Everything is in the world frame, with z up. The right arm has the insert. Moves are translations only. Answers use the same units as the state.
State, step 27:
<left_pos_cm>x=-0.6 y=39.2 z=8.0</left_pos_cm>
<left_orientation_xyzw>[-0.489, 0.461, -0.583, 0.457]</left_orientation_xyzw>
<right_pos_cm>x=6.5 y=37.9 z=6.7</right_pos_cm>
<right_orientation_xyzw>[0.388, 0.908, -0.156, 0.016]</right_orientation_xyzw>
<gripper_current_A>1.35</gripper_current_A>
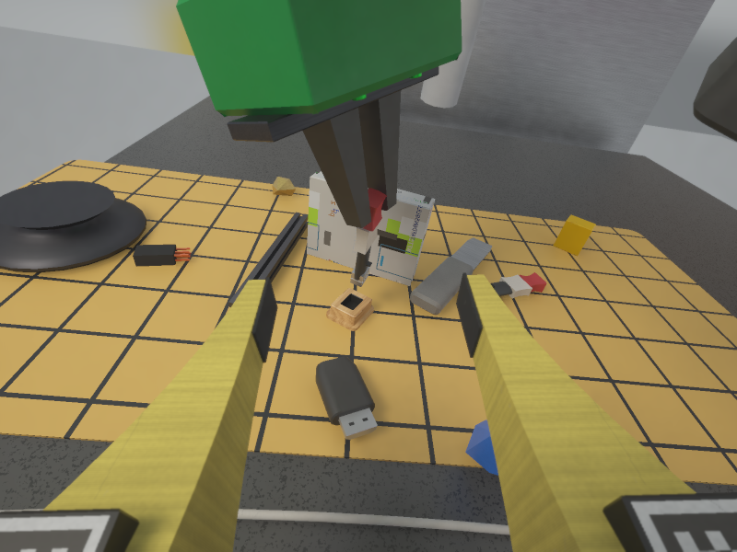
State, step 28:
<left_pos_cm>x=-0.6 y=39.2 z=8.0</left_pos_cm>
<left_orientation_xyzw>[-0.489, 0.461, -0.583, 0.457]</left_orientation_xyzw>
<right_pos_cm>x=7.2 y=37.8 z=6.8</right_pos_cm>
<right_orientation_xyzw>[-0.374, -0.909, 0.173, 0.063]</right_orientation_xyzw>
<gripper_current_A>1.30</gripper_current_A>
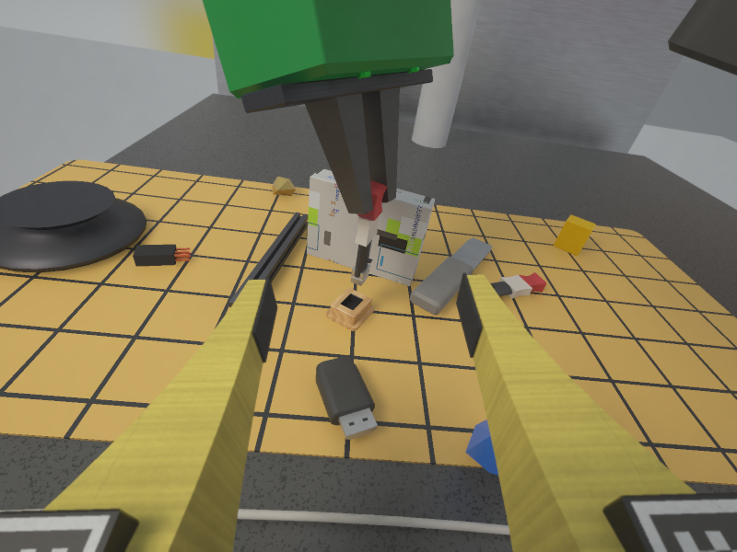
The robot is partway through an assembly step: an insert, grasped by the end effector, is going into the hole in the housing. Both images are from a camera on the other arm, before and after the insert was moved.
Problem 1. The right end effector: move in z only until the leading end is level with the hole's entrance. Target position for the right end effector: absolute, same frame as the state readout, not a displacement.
x=7.2 y=37.8 z=5.6
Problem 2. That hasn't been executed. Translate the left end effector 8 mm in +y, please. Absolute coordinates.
x=-0.6 y=40.0 z=8.0
